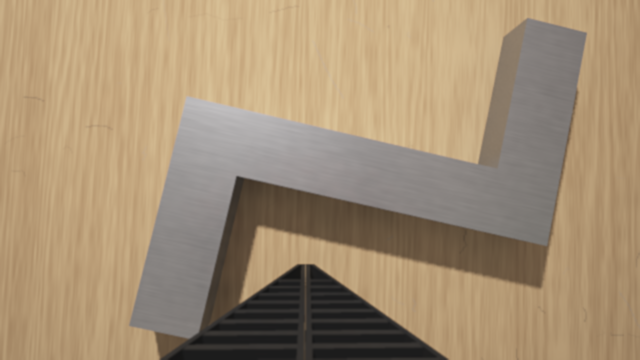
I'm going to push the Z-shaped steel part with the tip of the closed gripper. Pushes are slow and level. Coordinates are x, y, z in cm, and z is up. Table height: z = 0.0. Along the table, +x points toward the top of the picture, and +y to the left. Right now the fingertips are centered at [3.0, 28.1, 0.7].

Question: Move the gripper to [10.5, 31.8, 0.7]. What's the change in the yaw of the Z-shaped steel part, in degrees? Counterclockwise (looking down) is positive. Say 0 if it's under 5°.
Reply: -21
